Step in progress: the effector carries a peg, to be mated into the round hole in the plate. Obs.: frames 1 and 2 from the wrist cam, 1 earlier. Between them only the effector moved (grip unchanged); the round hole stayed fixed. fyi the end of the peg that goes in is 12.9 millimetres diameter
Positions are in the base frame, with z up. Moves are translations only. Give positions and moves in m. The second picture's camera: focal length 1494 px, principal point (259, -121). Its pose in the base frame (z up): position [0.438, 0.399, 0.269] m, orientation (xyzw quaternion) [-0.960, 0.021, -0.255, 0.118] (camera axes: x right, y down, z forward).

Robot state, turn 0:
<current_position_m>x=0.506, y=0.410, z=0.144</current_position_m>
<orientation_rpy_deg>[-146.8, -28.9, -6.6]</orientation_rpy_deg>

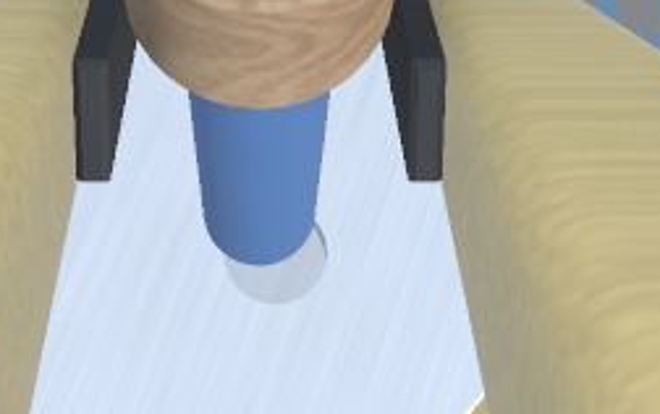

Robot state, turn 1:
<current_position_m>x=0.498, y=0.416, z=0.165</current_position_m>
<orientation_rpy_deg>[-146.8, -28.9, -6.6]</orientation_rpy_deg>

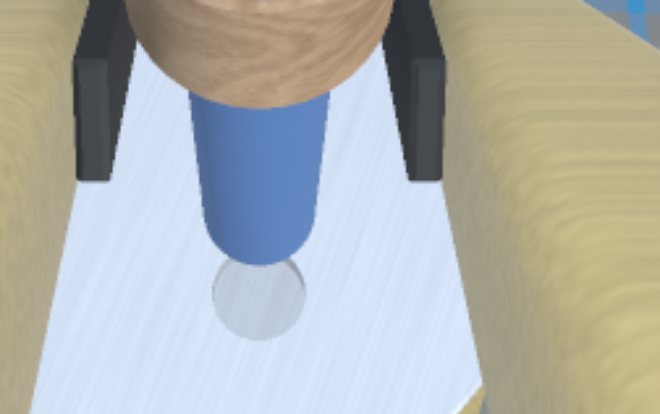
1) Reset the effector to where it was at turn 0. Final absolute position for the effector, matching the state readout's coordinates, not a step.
x=0.506, y=0.410, z=0.144
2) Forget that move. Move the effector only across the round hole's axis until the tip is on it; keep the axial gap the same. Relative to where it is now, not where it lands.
x=0.000, y=0.002, z=0.000
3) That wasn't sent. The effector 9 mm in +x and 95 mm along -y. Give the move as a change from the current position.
x=0.009, y=-0.095, z=0.000
